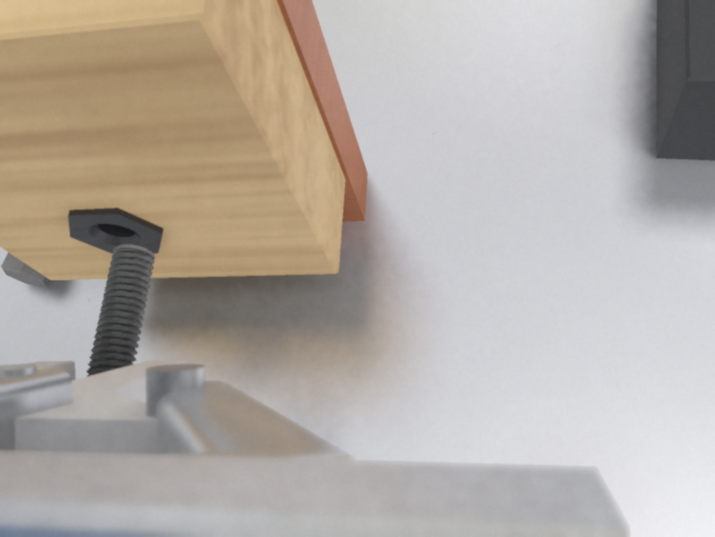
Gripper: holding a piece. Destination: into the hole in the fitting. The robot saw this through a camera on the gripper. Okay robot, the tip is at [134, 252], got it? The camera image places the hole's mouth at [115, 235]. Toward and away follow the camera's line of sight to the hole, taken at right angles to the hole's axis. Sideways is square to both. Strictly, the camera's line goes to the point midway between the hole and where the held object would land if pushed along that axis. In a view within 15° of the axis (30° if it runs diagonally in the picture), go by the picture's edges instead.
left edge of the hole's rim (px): [96, 231]
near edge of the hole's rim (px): [116, 228]
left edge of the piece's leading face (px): [113, 248]
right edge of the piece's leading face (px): [155, 257]
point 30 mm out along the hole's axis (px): [75, 413]
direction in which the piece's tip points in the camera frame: [0.05, -0.91, 0.40]
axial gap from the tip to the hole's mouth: 0.0096 m
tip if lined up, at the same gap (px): [103, 288]
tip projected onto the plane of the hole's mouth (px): [146, 194]

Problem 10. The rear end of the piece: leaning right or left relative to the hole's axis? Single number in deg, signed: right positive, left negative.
0.2

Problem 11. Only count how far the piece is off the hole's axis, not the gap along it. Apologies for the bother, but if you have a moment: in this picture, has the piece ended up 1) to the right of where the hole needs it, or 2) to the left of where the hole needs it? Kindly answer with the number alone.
1

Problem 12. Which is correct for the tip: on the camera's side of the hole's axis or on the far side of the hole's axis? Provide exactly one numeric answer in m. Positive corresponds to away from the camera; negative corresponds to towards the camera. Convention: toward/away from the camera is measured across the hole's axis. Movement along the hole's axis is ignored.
-0.0172
